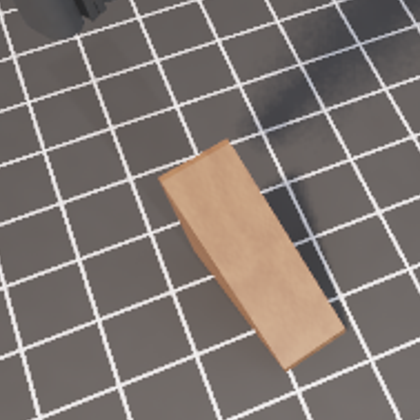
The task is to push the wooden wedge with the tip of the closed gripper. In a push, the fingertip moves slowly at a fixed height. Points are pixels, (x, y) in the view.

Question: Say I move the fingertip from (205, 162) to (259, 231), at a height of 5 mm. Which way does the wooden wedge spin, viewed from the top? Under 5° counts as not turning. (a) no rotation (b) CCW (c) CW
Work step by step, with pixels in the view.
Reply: In the view, it goes mostly down.
The center of mass is at (246, 251). Projected to the push's height, it's at (252, 267).
The push's line passes right of the center of mass.
Pushing down, right of the center of mass, turns it clockwise.
Answer: c
